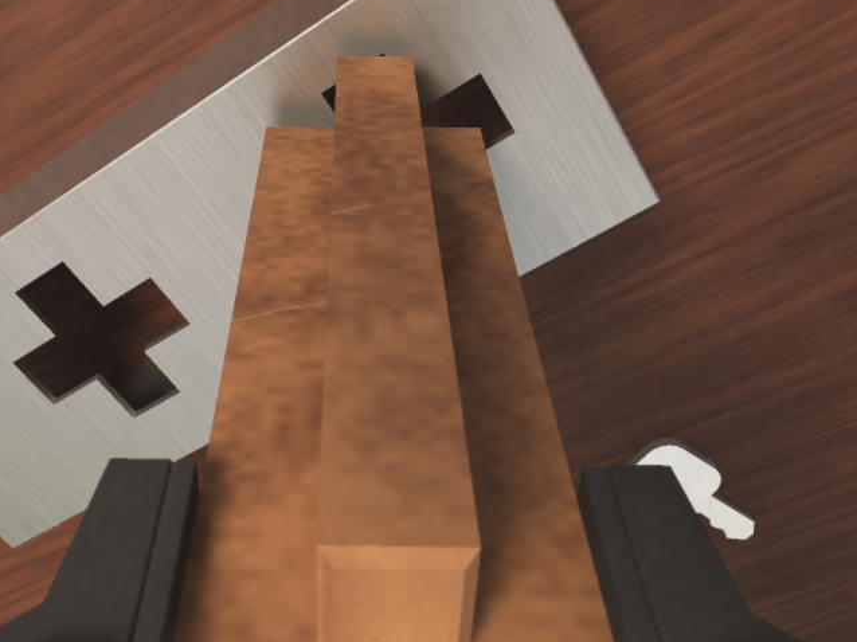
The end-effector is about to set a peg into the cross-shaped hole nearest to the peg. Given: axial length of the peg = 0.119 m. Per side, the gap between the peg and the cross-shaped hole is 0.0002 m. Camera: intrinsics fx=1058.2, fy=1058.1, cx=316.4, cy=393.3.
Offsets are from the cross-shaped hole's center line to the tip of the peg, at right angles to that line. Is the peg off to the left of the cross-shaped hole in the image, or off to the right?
It's off to the left.
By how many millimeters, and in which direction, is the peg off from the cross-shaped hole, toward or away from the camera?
2.9 mm toward the camera
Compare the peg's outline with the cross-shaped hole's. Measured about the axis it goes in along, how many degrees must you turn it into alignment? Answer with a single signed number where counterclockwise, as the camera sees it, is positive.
+34 degrees
